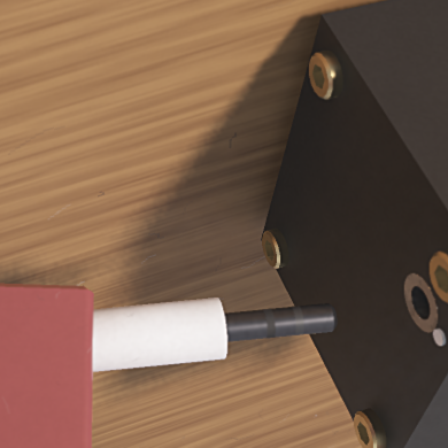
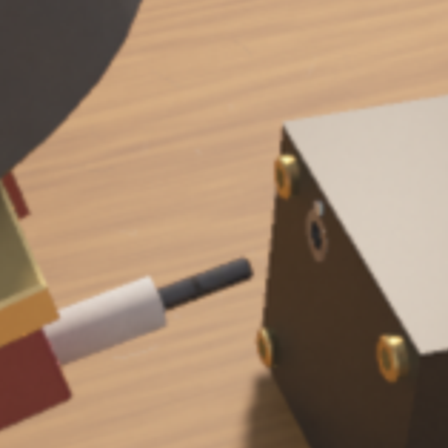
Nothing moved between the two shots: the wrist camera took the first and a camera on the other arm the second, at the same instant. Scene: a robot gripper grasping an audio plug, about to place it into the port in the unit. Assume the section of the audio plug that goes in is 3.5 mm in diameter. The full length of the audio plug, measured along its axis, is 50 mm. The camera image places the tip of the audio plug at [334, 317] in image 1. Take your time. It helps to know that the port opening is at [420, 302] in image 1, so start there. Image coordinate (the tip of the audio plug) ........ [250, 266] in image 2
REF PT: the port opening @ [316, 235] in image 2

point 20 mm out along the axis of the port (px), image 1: [270, 345]
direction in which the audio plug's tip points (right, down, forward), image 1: [0.99, -0.09, 0.06]
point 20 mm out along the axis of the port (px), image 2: [181, 259]
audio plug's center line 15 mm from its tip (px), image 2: [150, 304]
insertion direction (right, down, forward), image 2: [0.97, -0.17, 0.19]
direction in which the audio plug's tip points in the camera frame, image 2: [0.93, -0.35, 0.08]
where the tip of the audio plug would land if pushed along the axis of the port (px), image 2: [319, 255]
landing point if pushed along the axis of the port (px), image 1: [409, 296]

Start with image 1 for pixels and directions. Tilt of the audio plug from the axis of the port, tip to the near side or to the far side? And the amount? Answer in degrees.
8° to the near side

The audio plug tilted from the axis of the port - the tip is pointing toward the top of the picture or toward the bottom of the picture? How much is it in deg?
10° down

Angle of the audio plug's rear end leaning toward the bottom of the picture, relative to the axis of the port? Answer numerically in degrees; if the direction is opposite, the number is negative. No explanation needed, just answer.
-10

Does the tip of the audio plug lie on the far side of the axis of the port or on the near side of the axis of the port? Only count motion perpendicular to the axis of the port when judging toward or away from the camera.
far side

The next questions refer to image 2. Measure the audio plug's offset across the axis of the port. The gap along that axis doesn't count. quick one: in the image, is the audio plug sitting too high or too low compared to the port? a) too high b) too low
b

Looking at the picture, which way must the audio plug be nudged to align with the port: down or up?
Up
